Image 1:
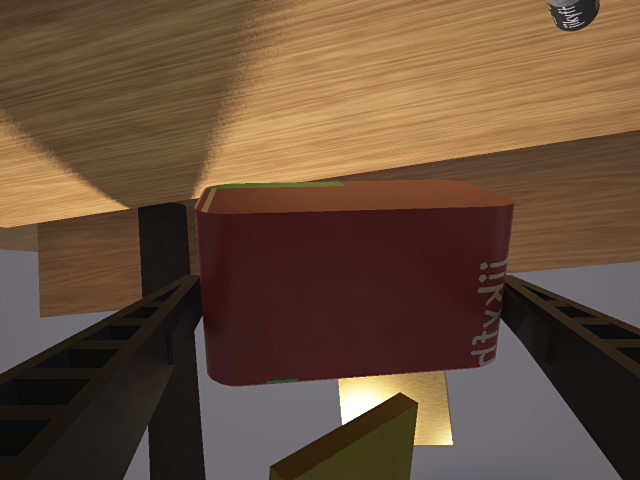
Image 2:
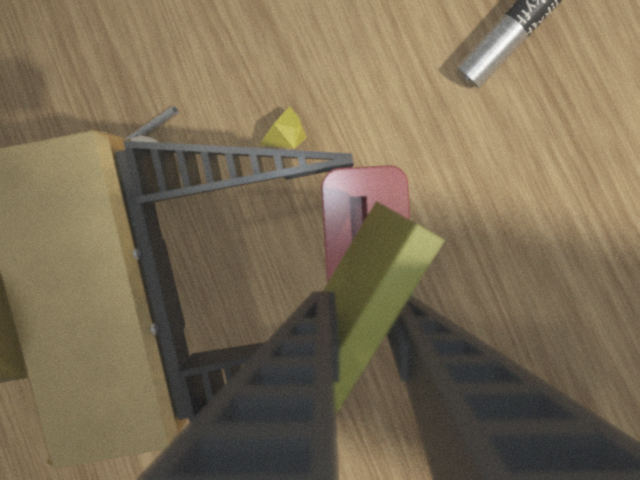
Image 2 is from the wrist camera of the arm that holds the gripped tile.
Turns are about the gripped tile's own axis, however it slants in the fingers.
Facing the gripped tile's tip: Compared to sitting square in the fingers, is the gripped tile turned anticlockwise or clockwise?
Anticlockwise
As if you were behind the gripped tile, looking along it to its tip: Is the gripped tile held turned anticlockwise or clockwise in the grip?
Clockwise
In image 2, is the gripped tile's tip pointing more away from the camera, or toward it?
Away
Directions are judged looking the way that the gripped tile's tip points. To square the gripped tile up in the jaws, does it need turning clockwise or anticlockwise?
Anticlockwise
